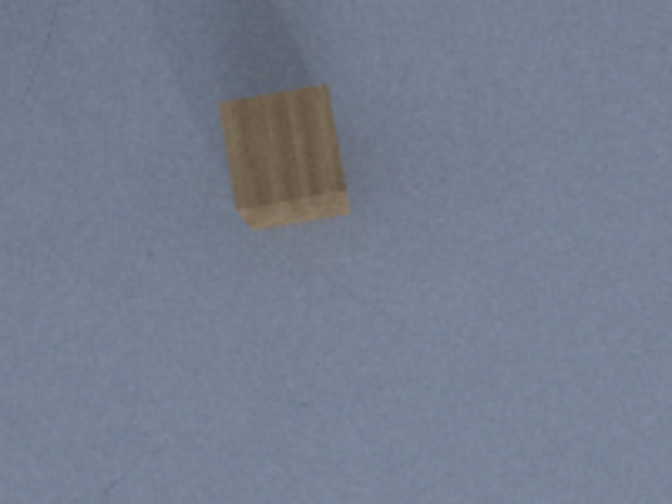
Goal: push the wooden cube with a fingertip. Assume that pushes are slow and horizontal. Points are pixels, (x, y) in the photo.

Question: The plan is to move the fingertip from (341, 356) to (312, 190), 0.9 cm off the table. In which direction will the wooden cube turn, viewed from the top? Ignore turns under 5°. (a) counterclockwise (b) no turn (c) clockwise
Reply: a
